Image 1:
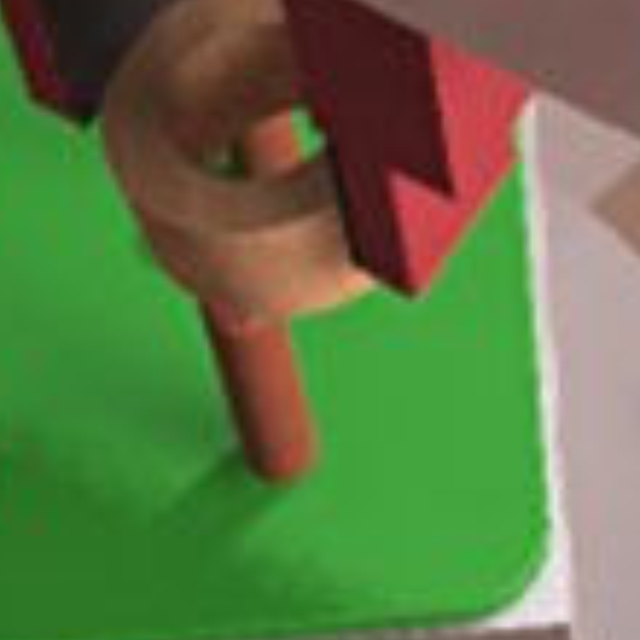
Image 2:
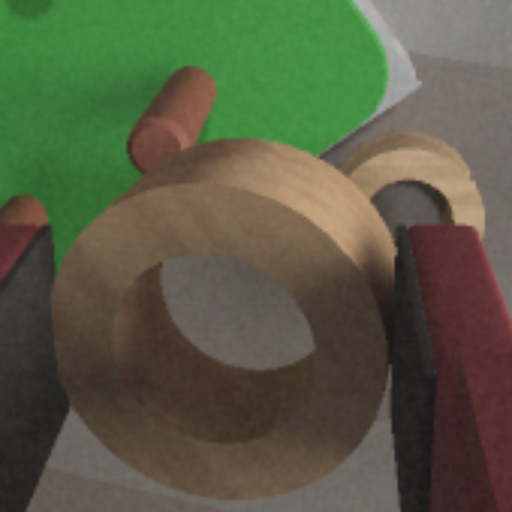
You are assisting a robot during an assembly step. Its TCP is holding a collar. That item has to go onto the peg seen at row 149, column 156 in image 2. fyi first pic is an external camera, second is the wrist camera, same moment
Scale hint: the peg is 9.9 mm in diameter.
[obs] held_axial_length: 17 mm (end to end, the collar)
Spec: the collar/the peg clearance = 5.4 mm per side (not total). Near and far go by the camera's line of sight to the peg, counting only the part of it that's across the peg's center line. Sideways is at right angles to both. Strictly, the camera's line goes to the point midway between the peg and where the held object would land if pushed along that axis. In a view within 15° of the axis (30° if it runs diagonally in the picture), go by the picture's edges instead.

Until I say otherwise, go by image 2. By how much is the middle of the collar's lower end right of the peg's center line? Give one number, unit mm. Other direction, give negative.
+17.4
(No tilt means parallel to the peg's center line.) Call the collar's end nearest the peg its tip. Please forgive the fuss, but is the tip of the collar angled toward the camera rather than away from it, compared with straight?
Yes
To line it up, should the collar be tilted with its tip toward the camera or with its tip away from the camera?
Tilt it 3° with its tip away from the camera.
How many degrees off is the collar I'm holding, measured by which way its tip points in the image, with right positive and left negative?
8°
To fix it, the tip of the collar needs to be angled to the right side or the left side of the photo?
It needs to be angled to the left side.
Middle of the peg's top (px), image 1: x=236, y=295
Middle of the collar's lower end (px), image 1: x=294, y=187
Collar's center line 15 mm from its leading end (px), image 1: x=259, y=109
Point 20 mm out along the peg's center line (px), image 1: x=214, y=215
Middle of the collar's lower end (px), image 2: x=249, y=287
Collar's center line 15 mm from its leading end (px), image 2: x=216, y=344
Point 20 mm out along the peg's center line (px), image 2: x=134, y=188
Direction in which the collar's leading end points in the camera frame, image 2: [0.15, -0.40, 0.90]
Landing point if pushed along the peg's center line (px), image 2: x=270, y=170
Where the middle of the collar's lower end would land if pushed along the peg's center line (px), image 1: x=340, y=379
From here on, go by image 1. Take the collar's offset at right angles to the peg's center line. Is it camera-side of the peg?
Yes.
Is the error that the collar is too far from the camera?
No
